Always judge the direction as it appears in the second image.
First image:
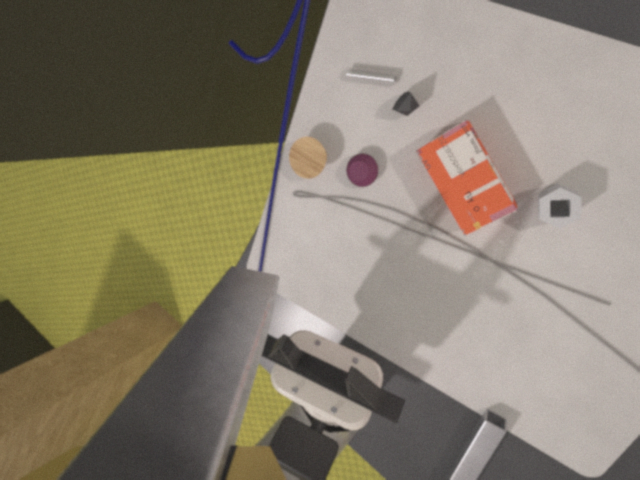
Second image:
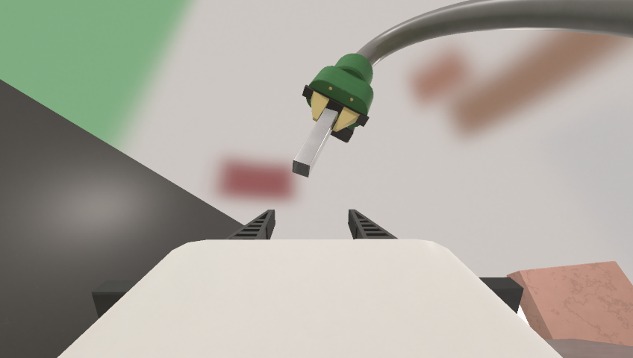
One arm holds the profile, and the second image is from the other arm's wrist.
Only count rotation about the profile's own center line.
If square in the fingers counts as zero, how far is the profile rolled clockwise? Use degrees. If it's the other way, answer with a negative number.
-12
